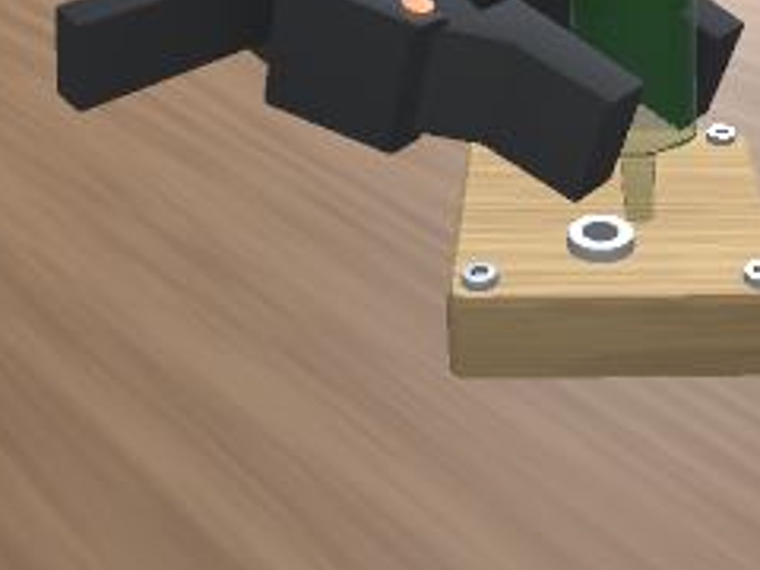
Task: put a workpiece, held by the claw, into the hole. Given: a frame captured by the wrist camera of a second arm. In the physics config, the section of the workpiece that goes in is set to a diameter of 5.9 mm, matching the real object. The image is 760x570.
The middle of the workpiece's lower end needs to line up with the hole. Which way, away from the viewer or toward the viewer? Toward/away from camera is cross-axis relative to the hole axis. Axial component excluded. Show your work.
Lower end at (639, 217), hole at (600, 231)
Gap along the axis ≈ 5.8 mm
Pushed straight in, it lands at (638, 246)
Its miss has a component of 13.9 px toward the viewer
Scale that way ≈ 3.2 px/mm
Offset = 13.9 / 3.2 = 4.3 mm
Final answer: away
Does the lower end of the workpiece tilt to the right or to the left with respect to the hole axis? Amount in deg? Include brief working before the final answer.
Lower end at (639, 217)
30 mm back along its center line: (633, 41)
If it were straight, that would be at (646, 51)
The difference has a component of 12.9 px to the left
At about 6.39 px/mm, that's 12.9 / 6.39 = 2.0 mm
Its tail end leans asin(2.0 / 30) = 4° that way, so its lower end points to the right
Final answer: right, 4 deg
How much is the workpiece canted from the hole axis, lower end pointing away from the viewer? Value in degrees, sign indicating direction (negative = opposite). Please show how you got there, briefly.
Lower end at (639, 217)
30 mm back along its center line: (633, 41)
If it were straight, that would be at (646, 51)
The difference has a component of 12.6 px away from the viewer
At about 2.49 px/mm, that's 12.6 / 2.49 = 5.1 mm
Its tail end leans asin(5.1 / 30) = 10° that way, so its lower end points toward the viewer
Final answer: -10
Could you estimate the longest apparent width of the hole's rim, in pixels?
38 px
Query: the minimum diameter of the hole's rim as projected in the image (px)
21 px
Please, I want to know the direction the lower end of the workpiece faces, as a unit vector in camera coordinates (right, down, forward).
[0.05, 0.95, 0.29]
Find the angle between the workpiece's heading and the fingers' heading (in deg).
63 deg
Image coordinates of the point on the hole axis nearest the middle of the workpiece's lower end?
(601, 202)
